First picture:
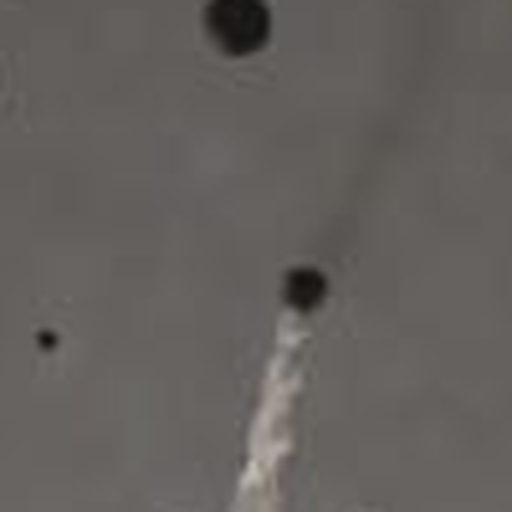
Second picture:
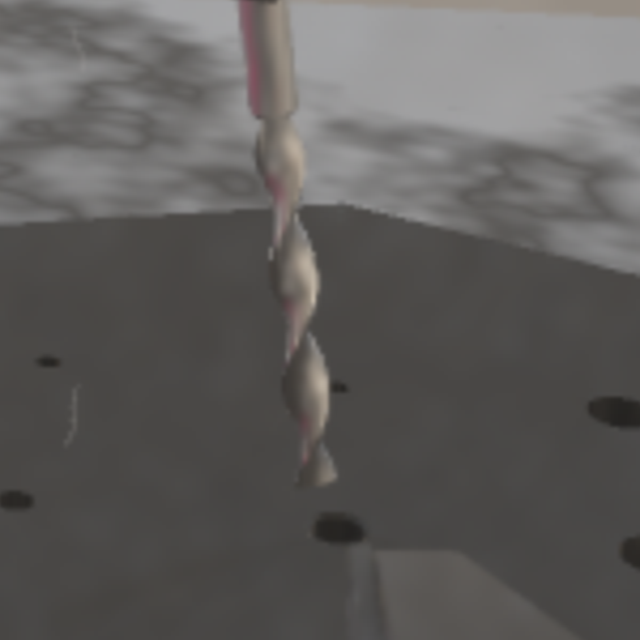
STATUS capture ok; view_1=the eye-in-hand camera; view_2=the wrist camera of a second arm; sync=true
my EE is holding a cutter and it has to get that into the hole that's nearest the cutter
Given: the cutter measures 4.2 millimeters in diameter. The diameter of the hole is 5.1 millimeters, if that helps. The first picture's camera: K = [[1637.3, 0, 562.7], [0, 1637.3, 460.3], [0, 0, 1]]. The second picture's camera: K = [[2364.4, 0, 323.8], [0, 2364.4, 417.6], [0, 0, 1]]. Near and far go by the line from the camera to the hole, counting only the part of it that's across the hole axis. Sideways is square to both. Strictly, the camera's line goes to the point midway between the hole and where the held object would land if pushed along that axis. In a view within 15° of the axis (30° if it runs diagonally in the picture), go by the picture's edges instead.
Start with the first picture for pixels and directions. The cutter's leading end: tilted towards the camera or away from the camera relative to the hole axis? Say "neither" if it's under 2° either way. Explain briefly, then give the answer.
If it were straight, the cutter would be seen about 17° from end-on
It's seen about 28° from end-on
Its back end leans 28 - 17 = 11° away from the camera, so its leading end points towards the camera
=> towards
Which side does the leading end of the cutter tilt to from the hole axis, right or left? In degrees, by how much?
left, 5°
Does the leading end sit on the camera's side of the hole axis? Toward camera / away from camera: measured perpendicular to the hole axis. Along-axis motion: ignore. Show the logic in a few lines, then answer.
The first picture: leading end at [299, 324], hole at [305, 291]
The second picture: leading end at [315, 481], hole at [338, 528]
Let g be the gap along the axis, d the offset away from the first picture's camera, and s the offset to the right in the first picture
s ≈ 0.8 mm
In the first picture it looks 3.5 mm out along the axis: 0.28 g + 0.96 d - 0.01 s = 3.5
In the second picture it looks 3.9 mm out along the axis: 0.87 g + 0.26 d - 0.41 s = 3.9
Solving: g = 4.1 mm, d = 2.5 mm
=> no
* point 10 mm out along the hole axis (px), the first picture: [294, 315]
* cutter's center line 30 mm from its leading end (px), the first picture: [264, 475]
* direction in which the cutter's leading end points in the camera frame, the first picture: [-0.03, -0.53, 0.85]
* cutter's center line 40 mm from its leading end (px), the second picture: [267, 44]
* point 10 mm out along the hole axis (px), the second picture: [349, 428]
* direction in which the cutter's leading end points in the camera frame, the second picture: [0.10, 0.91, 0.41]
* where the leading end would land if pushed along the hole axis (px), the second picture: [310, 521]
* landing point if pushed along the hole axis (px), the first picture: [303, 313]
